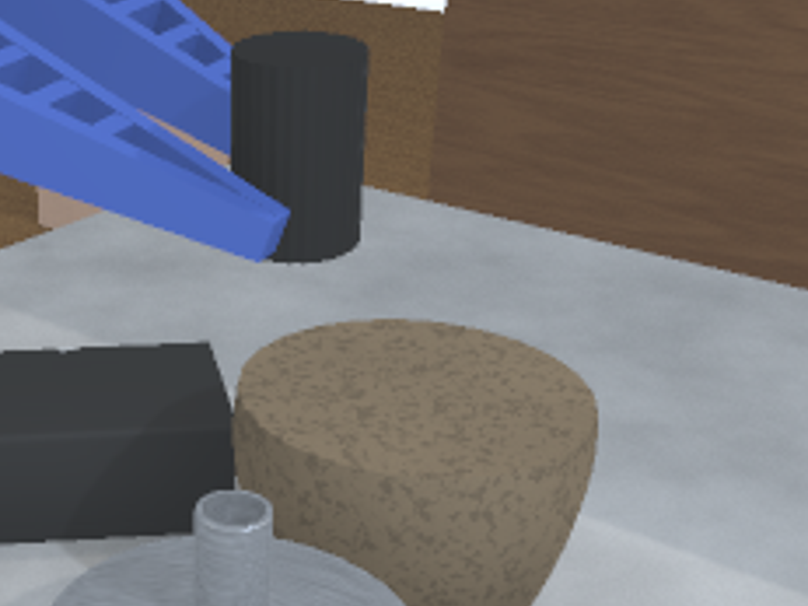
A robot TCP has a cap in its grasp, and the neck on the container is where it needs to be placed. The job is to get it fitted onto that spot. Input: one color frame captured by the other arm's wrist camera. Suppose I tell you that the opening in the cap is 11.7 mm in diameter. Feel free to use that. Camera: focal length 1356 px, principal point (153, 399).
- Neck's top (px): (234, 508)
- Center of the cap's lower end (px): (295, 237)
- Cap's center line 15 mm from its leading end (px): (297, 121)
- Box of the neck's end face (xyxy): [195, 488, 273, 529]
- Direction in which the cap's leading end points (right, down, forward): [0.03, 0.87, 0.49]
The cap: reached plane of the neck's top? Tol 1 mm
No
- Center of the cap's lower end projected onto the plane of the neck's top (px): (281, 522)
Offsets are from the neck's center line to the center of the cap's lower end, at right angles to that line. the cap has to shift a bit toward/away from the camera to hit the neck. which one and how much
away, 3 mm
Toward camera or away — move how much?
3 mm away from the camera.
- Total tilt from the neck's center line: 3 degrees
